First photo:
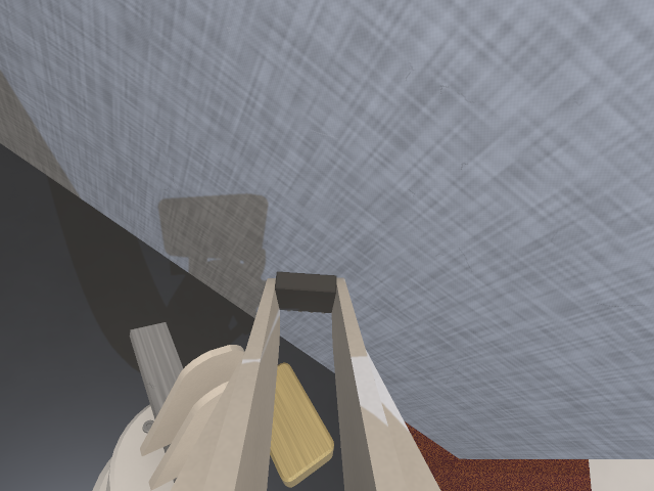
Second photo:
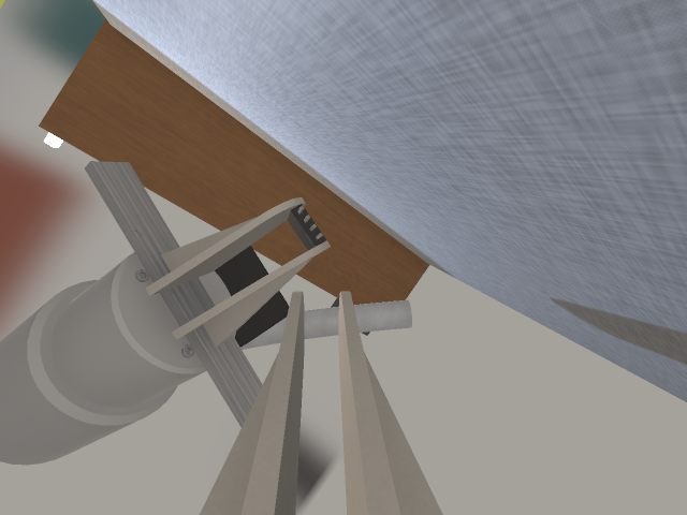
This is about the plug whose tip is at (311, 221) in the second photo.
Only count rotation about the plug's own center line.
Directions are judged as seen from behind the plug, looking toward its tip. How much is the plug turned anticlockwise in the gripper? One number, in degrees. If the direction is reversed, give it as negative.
-4
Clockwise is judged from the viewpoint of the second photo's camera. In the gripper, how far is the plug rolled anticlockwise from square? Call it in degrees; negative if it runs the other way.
+4
